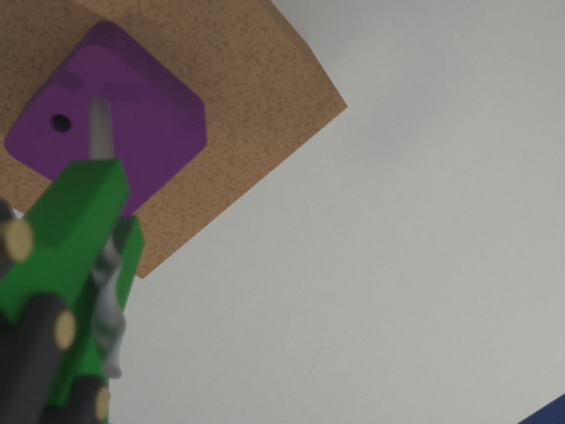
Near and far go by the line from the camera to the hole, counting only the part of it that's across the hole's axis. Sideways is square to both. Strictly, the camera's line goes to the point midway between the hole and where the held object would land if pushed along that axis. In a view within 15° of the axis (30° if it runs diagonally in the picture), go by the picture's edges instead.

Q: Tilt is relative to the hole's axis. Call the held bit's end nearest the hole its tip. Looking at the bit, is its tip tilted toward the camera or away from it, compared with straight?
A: toward

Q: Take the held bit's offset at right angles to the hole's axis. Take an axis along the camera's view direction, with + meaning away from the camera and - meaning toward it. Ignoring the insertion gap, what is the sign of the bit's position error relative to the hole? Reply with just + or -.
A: -

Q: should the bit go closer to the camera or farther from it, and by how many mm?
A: farther from the camera, 13 mm

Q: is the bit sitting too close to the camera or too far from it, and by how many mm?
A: too close to the camera, 13 mm

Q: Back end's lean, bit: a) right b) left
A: a

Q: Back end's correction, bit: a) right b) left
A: b

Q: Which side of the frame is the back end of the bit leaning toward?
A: Right

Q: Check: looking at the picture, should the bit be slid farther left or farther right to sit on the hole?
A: Farther left

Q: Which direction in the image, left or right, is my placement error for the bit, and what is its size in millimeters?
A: Right, 7 mm
